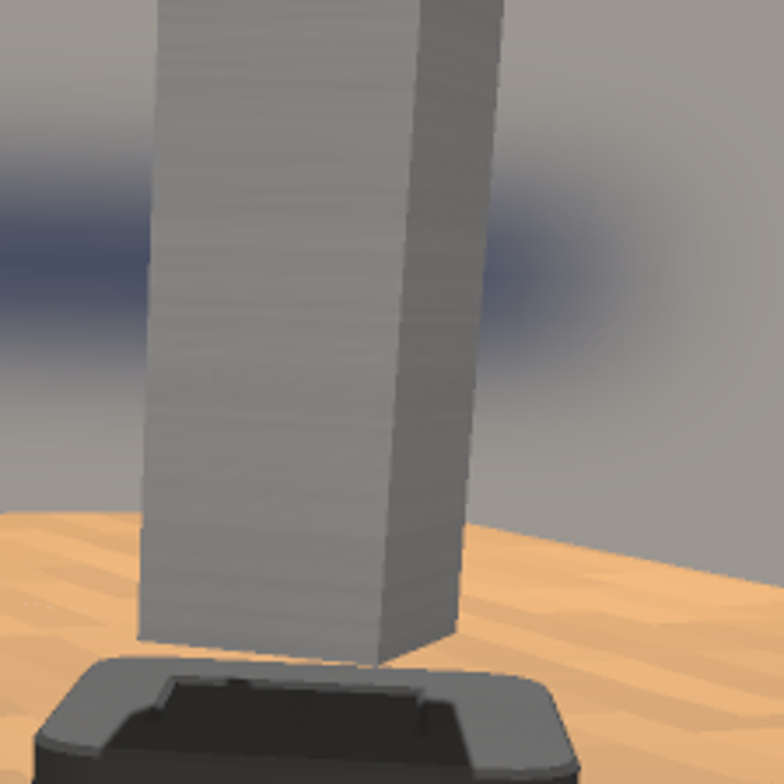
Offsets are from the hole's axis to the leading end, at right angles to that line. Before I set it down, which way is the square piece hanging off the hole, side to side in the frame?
Right

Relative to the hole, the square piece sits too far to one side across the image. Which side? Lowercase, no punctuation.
right

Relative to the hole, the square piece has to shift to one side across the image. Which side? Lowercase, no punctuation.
left
